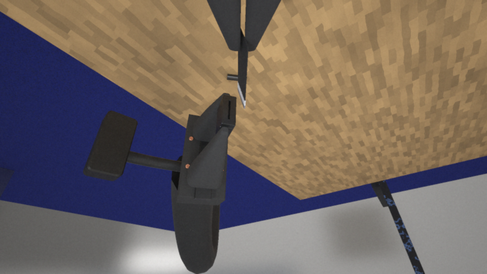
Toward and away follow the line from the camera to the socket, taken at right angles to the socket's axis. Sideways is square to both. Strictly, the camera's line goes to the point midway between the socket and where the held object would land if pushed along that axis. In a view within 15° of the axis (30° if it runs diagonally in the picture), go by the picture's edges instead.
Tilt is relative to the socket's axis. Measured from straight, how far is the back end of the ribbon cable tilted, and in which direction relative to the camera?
7°, toward the camera
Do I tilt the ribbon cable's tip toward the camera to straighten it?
Yes.
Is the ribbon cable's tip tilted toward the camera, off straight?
No.
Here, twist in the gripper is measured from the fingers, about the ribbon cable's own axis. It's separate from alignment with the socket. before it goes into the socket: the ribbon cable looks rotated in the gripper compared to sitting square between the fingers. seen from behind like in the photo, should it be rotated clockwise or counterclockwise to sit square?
clockwise
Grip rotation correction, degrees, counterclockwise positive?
-17°
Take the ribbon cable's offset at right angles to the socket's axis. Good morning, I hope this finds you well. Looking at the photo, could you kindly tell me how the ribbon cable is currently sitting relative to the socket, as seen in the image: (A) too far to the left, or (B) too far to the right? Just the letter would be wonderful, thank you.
B
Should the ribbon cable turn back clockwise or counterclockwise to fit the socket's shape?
clockwise
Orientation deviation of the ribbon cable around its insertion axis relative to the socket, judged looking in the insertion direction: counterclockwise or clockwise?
counterclockwise
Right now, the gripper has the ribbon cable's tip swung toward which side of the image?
Right
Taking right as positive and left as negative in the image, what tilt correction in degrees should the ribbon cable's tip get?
-15°
